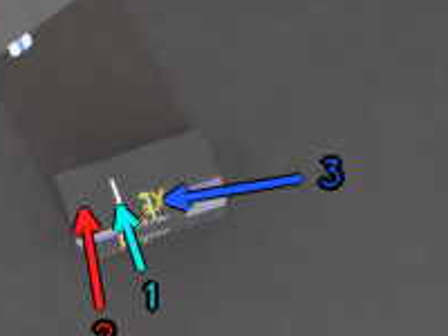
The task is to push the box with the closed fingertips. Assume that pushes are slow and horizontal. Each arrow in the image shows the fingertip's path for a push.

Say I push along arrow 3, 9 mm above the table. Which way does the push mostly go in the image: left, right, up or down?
left

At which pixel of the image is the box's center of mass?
(142, 196)

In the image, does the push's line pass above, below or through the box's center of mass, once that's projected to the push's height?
Through it

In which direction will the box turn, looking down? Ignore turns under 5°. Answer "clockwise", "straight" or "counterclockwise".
straight
